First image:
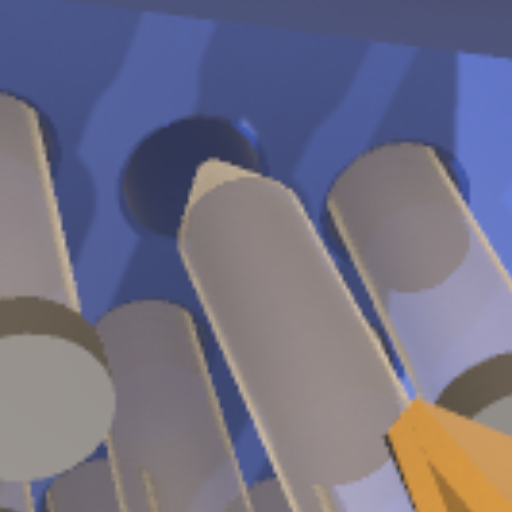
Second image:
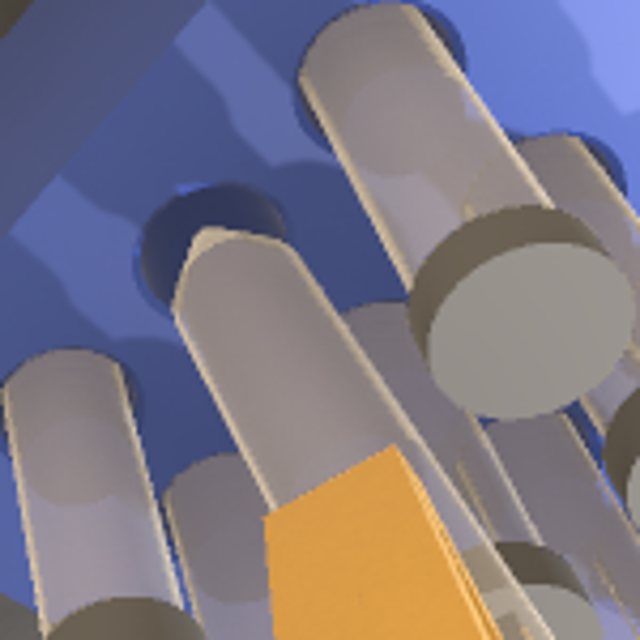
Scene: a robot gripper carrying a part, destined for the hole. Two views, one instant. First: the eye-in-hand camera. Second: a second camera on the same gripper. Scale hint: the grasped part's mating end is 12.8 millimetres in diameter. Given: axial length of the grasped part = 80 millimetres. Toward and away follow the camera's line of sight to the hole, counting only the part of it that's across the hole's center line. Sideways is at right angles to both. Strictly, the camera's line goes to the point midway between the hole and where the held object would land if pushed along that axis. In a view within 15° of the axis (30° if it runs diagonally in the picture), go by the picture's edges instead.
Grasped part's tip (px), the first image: (211, 172)
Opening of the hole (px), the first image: (192, 183)
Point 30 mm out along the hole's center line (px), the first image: (249, 341)
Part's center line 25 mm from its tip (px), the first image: (279, 310)
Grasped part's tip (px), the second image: (208, 242)
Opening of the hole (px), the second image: (215, 256)
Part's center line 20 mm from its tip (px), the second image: (268, 343)
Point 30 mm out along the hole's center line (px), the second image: (280, 430)
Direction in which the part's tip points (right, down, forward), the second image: [-0.13, -0.54, 0.83]
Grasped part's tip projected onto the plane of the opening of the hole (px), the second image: (206, 235)
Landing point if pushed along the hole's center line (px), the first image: (209, 166)

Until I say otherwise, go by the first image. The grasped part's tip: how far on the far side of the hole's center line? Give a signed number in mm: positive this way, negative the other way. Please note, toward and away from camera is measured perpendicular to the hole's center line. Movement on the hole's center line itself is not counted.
-1.3

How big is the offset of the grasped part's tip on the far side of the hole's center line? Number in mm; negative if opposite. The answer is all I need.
-1.3

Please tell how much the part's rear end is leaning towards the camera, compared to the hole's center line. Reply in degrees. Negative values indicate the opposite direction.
-4

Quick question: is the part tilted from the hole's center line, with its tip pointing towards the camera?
Yes

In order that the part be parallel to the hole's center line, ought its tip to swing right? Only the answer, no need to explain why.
Yes

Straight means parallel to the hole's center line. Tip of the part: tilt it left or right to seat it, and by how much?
Right by 3°

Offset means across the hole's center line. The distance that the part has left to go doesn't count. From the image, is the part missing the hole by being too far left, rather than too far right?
No

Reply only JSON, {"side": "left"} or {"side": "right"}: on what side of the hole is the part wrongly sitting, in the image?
{"side": "right"}

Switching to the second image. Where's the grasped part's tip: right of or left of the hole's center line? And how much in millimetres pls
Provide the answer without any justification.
0.1 mm left
